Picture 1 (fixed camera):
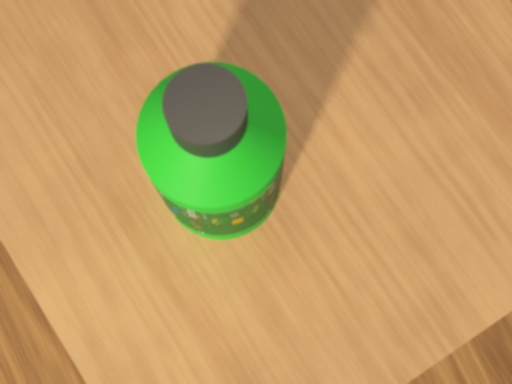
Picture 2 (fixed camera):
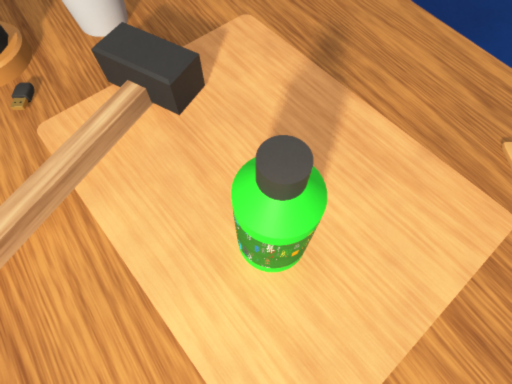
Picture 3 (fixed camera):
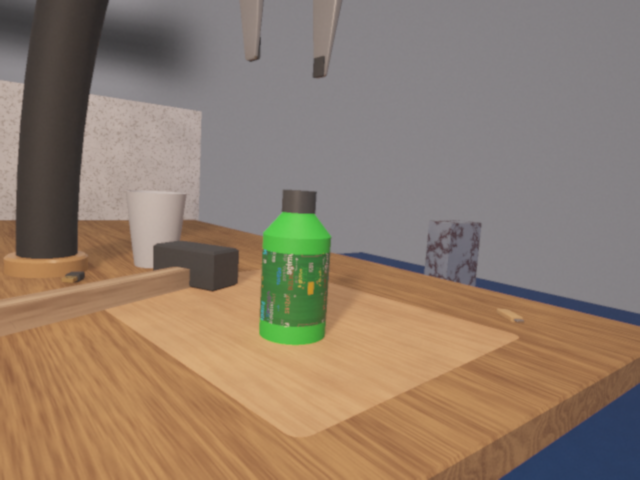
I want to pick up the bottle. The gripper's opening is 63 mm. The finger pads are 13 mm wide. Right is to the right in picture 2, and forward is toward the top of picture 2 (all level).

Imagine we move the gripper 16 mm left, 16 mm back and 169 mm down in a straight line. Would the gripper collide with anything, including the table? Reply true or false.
true
